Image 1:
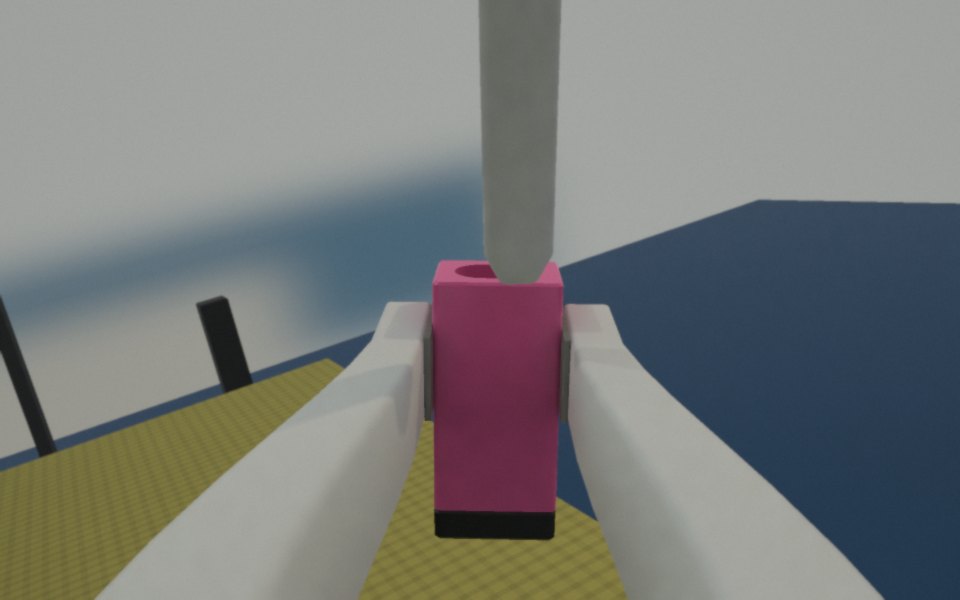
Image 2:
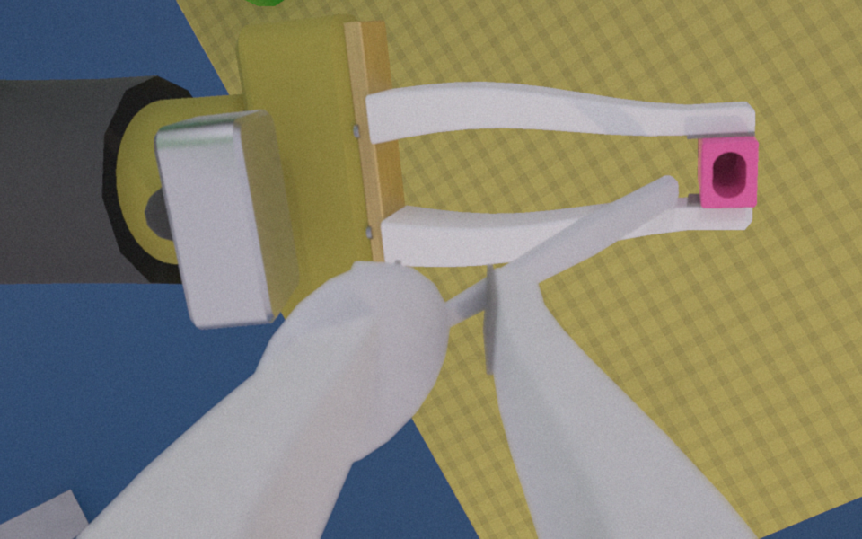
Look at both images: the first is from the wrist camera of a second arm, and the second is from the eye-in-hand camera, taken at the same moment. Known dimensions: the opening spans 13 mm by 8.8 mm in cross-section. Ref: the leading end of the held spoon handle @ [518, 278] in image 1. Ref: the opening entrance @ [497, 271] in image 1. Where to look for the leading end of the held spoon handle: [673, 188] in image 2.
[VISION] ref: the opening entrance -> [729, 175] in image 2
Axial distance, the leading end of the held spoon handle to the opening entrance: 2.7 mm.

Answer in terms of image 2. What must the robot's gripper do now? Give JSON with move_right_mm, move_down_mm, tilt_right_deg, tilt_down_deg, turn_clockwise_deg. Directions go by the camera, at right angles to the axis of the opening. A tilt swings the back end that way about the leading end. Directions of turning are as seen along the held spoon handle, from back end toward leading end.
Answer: {"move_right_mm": 14.4, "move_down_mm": -4.2, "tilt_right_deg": 19, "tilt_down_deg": -1, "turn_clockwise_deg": 3}

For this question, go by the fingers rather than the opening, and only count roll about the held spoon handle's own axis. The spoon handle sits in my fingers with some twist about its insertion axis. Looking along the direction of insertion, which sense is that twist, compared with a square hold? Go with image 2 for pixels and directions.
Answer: Counterclockwise
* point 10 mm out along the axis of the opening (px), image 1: [498, 205]
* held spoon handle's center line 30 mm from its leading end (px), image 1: [519, 54]
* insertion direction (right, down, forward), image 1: [-0.01, 0.97, 0.26]
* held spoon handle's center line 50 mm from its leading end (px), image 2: [597, 231]
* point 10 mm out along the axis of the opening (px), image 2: [731, 182]
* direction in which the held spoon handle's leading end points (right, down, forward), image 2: [0.59, -0.27, 0.76]
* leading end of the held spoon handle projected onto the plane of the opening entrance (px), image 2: [673, 186]
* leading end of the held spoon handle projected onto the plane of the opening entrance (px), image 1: [518, 297]
